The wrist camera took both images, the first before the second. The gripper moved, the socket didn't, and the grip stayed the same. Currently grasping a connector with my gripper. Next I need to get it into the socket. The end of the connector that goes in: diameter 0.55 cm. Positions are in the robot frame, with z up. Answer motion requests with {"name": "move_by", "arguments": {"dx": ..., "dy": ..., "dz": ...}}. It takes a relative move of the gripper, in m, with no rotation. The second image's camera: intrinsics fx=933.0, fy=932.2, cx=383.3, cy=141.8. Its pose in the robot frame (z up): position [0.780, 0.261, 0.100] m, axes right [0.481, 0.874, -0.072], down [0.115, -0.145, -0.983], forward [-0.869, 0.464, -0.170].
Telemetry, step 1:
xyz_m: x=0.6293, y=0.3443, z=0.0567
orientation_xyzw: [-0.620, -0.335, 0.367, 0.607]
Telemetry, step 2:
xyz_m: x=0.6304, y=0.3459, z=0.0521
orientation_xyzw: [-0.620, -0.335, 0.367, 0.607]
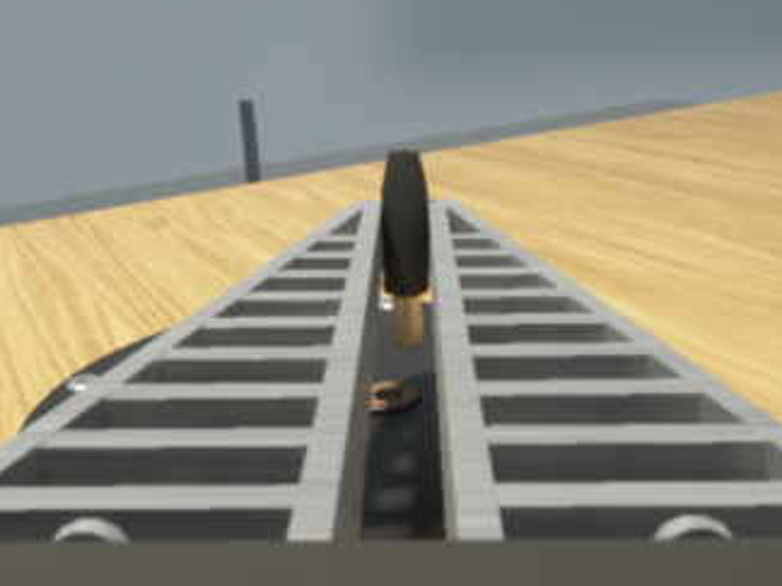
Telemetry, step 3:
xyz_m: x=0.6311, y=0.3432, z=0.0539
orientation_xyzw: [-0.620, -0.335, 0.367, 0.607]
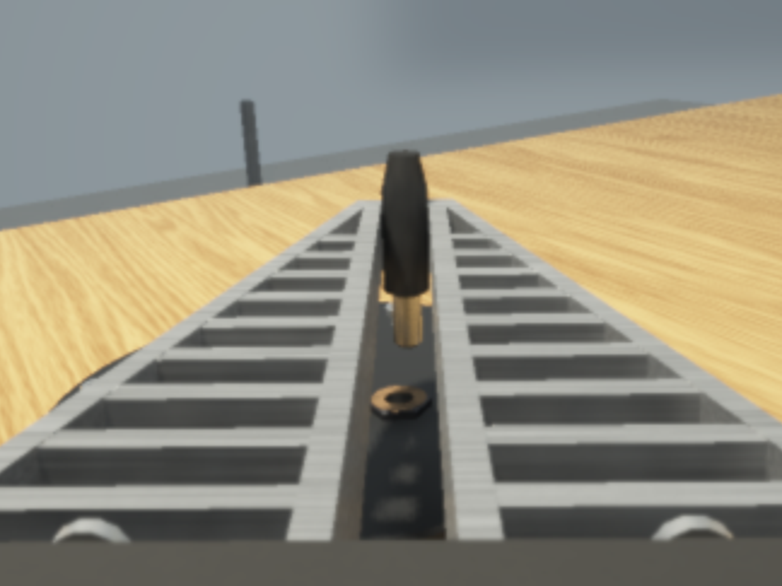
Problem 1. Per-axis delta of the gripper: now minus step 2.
x=0.0007, y=-0.0027, z=0.0018

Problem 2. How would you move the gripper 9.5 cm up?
{"name": "move_by", "arguments": {"dx": 0.0000, "dy": 0.0000, "dz": 0.0950}}
